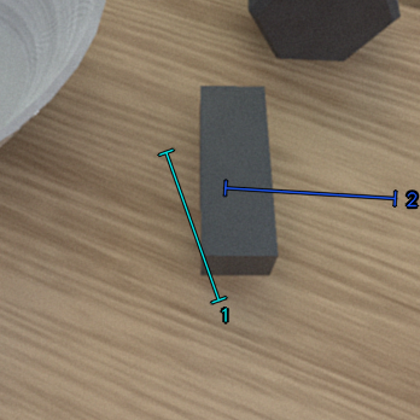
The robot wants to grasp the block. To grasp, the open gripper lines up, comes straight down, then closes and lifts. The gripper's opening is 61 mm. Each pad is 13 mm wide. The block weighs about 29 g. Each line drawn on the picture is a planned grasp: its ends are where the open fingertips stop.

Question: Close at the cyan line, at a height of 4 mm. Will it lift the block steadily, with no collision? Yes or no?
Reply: No
